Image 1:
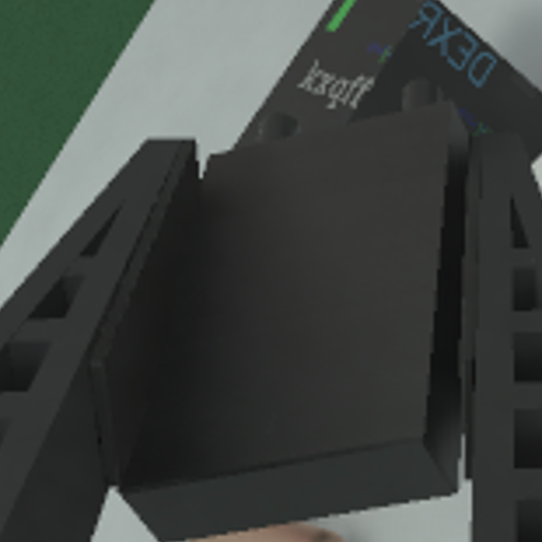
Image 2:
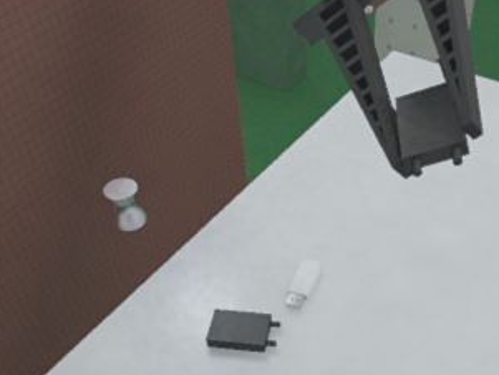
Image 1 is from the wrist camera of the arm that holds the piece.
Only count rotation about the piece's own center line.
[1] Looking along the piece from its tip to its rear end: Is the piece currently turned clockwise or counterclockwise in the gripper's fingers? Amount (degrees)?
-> clockwise, 17 deg
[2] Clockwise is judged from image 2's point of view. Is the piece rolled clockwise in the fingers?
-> yes
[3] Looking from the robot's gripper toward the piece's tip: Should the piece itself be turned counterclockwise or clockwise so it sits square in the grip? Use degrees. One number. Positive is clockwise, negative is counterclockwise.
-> 17
